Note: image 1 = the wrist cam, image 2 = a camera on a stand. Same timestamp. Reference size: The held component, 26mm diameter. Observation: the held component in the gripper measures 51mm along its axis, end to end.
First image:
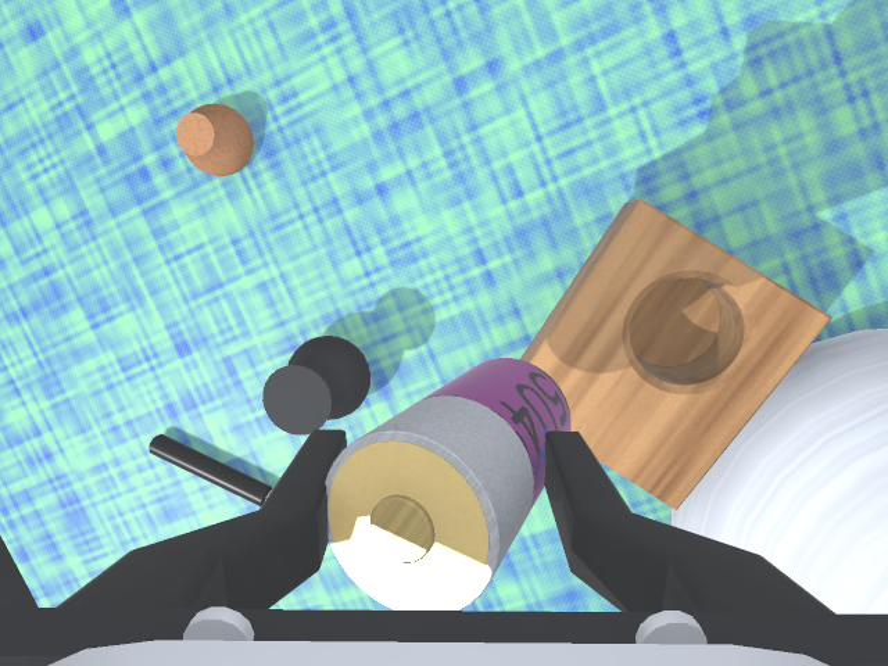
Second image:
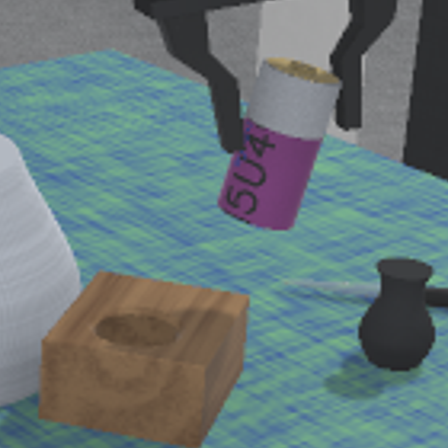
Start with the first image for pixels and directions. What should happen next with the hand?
Tilt the held component's rear end 13° right, pivoting on its tip. Move the held component 41.7 mm right and 13.6 mm up in the image. Then slide it straight in.
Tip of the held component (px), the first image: [509, 418]
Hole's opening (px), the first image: [688, 333]
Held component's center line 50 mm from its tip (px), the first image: [403, 526]
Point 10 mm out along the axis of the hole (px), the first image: [698, 341]
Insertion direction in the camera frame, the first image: [0.16, -0.18, 0.97]
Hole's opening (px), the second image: [136, 326]
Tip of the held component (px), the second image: [255, 214]
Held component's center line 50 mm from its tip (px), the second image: [302, 69]
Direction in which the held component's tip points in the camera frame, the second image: [-0.25, 0.90, 0.36]
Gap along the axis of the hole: 30.9 mm
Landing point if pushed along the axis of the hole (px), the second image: [247, 301]
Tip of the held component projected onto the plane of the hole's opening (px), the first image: [515, 380]
